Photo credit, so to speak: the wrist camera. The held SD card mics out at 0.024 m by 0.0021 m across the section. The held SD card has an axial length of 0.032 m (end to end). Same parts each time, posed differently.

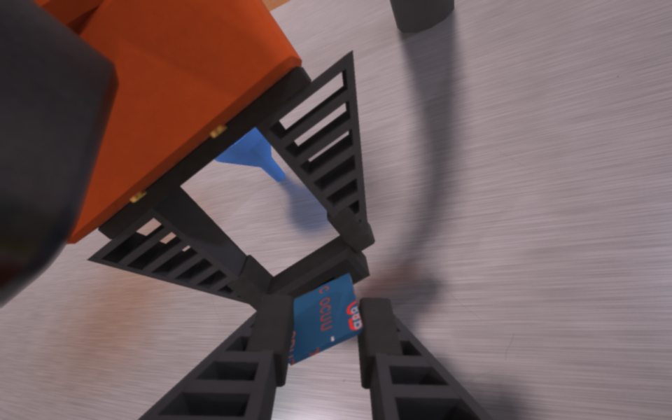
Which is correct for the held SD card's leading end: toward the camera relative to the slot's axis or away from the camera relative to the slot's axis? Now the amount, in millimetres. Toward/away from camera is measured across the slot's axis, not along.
Toward, 6.0 mm
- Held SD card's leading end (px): (322, 287)

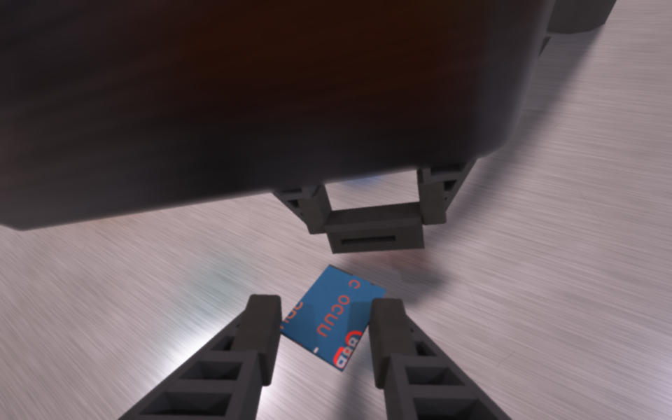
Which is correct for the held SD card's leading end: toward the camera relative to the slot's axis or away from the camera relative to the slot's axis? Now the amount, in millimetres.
Away, 1.6 mm
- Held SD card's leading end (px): (356, 277)

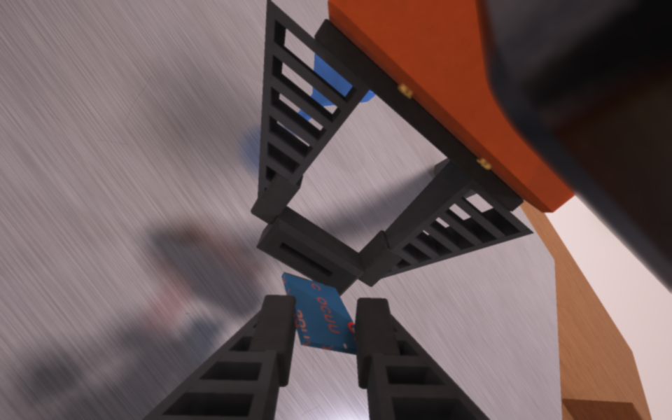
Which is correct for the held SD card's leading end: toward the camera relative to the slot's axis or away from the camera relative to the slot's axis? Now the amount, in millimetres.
Away, 5.8 mm
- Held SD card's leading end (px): (309, 282)

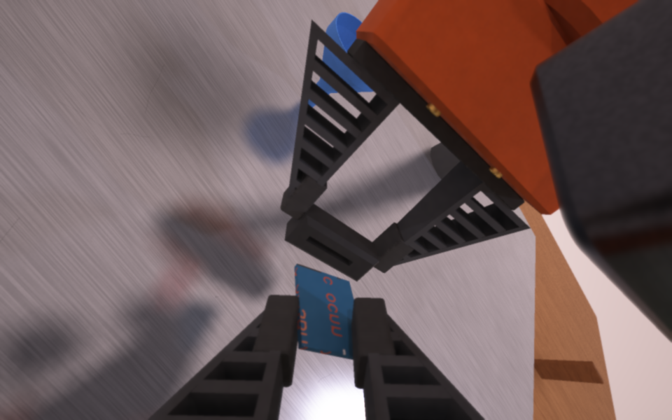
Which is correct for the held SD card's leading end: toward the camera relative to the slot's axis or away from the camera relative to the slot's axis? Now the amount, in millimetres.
Toward, 2.9 mm
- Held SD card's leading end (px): (322, 274)
